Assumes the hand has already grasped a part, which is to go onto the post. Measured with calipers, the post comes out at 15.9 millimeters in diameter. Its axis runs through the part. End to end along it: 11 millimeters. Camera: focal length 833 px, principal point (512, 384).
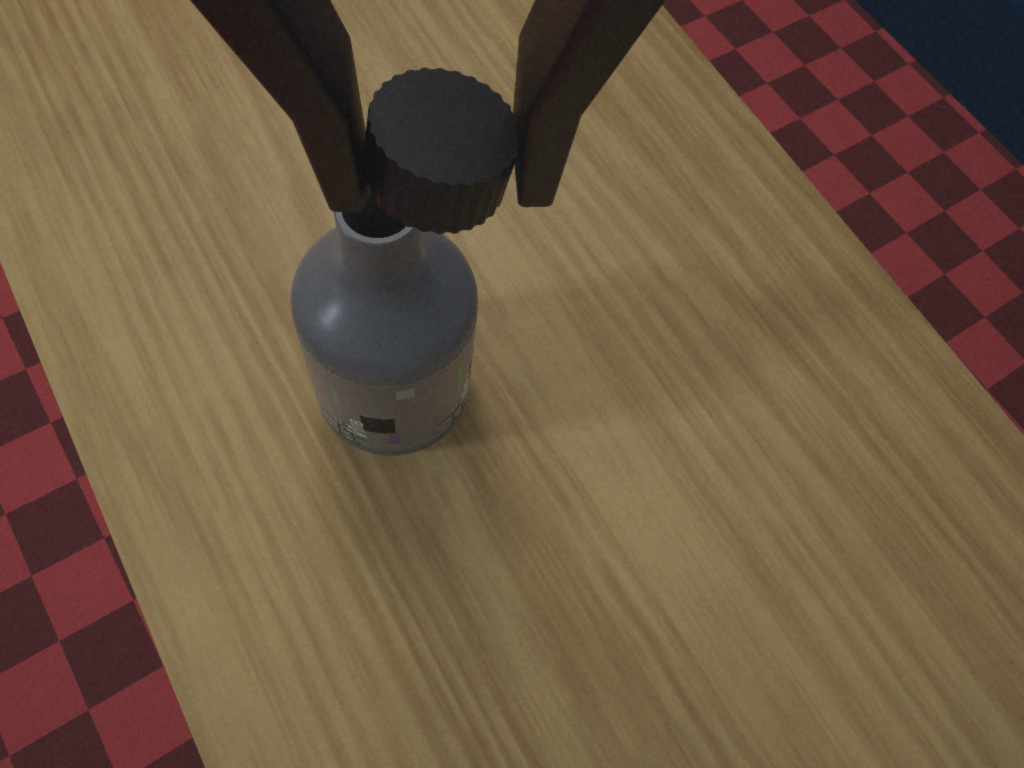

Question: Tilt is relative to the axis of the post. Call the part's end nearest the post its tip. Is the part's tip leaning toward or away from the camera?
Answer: It's leaning toward the camera.
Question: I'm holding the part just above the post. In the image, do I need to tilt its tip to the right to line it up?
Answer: Yes
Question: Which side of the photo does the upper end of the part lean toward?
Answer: The right.
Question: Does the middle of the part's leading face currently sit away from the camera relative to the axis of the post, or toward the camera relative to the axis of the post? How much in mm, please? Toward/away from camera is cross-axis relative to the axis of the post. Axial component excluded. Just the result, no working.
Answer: 9.0 mm toward
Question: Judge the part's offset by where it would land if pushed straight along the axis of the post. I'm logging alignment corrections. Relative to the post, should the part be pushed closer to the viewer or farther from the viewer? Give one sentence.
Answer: It should be pushed farther from the viewer.
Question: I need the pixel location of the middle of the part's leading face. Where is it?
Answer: (434, 175)
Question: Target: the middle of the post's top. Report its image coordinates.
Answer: (377, 208)
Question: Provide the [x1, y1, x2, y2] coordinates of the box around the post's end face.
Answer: [333, 173, 420, 244]
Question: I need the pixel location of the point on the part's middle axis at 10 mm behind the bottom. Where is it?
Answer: (444, 130)
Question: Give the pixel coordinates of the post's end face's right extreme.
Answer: (421, 207)
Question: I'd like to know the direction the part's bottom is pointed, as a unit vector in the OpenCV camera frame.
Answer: [-0.23, 0.45, 0.86]
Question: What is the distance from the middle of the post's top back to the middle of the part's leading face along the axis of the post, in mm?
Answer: 20.6
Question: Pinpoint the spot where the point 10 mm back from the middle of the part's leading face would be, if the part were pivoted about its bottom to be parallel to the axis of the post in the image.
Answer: (434, 132)
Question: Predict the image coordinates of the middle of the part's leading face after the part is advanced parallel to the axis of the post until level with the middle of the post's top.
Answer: (433, 248)
